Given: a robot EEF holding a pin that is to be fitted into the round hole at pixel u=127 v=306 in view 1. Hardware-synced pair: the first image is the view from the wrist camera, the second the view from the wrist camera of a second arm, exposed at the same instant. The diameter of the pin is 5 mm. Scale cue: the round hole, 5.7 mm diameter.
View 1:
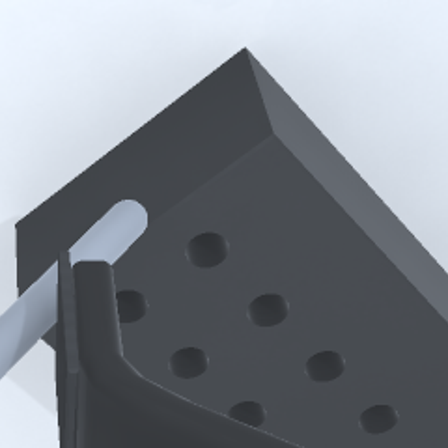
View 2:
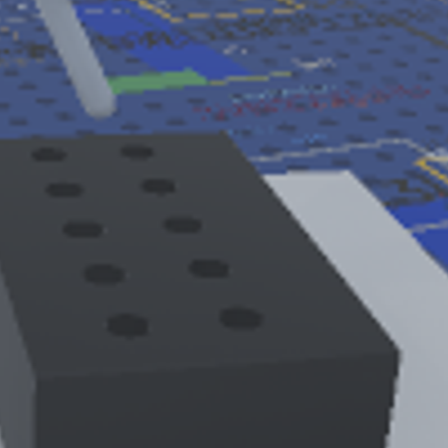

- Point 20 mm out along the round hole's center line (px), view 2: (52, 26)
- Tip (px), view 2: (105, 117)
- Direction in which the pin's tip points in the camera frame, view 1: [0.53, -0.52, 0.67]
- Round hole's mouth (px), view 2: (48, 155)
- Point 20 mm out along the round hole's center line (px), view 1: (140, 403)
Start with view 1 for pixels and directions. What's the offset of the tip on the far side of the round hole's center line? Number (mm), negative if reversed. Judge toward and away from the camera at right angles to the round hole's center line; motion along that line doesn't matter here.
-16.2
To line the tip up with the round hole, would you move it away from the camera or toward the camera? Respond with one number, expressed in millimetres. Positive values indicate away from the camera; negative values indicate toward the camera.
16.2
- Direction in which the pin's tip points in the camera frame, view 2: [0.42, 0.91, 0.05]
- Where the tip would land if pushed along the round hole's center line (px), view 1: (135, 204)
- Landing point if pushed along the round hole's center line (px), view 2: (105, 125)
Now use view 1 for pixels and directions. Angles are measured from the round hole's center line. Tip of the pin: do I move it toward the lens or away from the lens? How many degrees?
Toward the lens, 7°
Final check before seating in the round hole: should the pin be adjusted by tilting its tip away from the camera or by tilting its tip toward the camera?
It should be adjusted by tilting its tip 7° toward the camera.
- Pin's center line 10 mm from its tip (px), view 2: (79, 59)
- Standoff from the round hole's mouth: 1.4 mm
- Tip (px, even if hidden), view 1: (136, 210)
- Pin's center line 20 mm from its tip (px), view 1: (59, 288)
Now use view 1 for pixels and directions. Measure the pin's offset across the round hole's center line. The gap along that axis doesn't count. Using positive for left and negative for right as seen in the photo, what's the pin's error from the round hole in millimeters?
-3.1 mm
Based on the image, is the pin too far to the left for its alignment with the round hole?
No
